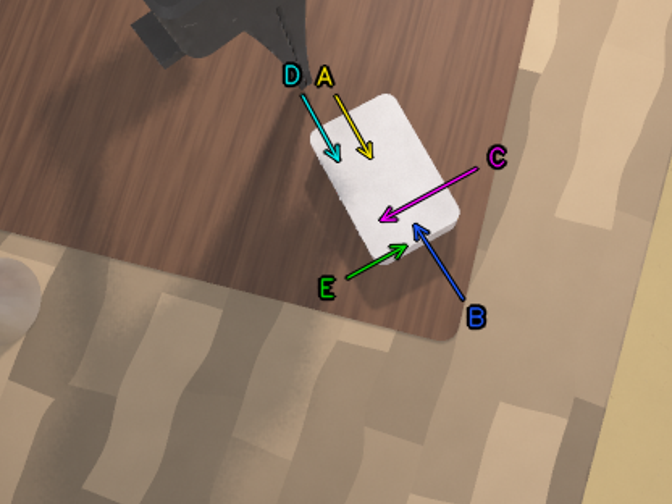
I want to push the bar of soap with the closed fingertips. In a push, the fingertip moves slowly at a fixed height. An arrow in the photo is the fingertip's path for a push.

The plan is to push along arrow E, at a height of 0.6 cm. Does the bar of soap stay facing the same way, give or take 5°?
No
